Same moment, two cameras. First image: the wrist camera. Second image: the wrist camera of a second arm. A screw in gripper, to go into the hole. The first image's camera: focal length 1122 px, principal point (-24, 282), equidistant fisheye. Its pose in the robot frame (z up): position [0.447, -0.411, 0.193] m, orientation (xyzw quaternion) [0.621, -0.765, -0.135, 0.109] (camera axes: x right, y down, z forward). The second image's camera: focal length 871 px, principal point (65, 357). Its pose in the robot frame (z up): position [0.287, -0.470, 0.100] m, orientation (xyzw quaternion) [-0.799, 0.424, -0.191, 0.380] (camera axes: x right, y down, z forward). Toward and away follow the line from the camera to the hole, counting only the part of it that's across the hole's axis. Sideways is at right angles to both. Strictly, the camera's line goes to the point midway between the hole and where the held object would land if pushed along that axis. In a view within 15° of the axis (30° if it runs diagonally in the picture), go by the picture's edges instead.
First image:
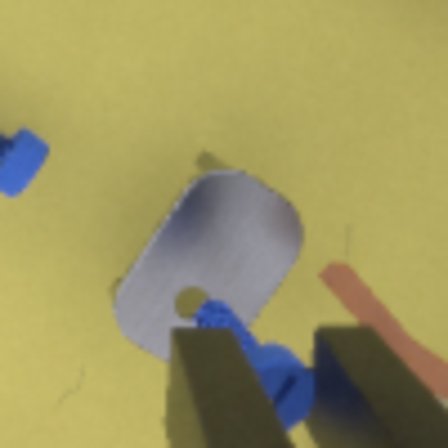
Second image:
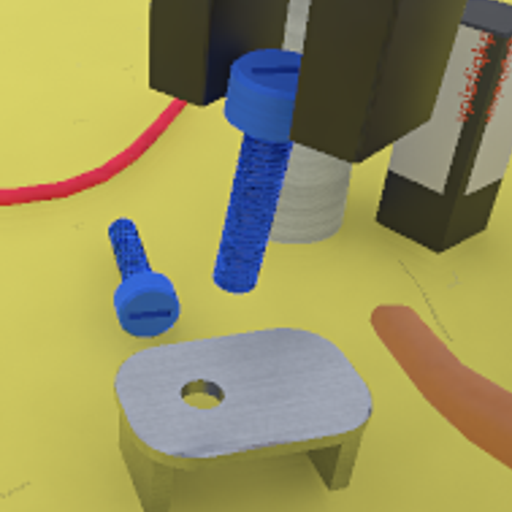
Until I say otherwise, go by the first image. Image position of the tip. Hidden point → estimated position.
(213, 317)
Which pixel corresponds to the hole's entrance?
(192, 303)
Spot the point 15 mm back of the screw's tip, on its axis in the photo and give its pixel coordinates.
(243, 355)
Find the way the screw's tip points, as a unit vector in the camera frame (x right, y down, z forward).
[-0.10, -0.34, 0.93]
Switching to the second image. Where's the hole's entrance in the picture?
(202, 394)
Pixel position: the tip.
(234, 280)
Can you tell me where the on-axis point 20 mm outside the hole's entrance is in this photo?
(215, 277)
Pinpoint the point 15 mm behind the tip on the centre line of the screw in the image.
(257, 183)
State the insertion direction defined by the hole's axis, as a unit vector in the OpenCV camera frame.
[0.02, 0.77, 0.64]
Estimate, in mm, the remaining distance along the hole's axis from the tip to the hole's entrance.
17 mm
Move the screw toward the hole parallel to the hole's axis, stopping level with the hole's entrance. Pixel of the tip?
(221, 379)
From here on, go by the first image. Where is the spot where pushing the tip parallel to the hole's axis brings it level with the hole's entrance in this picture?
(193, 279)
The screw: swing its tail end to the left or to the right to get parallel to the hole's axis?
left
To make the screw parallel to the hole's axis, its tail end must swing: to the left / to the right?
left
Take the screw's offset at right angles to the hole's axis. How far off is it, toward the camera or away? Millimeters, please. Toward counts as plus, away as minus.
+4 mm
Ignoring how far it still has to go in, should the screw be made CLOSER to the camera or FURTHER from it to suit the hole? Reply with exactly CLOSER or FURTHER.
FURTHER
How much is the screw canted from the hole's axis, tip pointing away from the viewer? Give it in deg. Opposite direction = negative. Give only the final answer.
-3
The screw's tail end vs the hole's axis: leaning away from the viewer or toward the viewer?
away
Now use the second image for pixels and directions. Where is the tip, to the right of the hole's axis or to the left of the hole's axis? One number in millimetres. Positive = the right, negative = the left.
2
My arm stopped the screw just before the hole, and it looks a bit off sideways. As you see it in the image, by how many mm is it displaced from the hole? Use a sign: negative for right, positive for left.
-2 mm
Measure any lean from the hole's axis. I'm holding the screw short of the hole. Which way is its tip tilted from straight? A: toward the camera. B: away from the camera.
B
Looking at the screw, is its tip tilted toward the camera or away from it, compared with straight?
away
